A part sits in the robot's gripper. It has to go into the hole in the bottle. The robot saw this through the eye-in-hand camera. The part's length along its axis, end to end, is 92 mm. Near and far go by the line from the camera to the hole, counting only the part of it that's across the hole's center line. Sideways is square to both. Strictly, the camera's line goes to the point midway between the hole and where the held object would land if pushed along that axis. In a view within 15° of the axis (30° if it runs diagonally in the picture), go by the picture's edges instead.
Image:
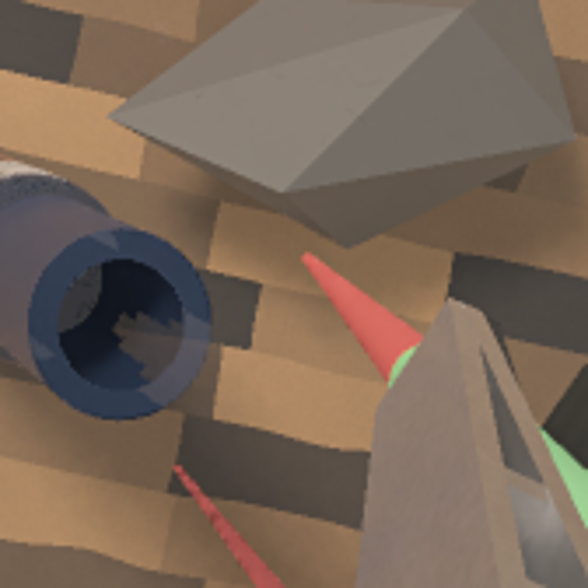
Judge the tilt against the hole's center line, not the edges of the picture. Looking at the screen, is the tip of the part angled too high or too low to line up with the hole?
Too high
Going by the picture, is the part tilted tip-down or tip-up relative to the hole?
tip-up
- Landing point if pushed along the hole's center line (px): [256, 240]
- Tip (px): [307, 258]
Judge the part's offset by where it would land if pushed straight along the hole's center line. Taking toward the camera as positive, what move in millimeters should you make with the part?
9.0 mm
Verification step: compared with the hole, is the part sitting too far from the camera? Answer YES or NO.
YES
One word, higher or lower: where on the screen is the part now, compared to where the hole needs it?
higher
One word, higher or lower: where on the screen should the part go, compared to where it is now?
lower
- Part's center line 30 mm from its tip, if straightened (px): [424, 300]
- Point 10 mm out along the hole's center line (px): [144, 339]
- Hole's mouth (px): [121, 324]
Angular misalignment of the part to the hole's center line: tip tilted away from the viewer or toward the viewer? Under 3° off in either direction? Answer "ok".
ok
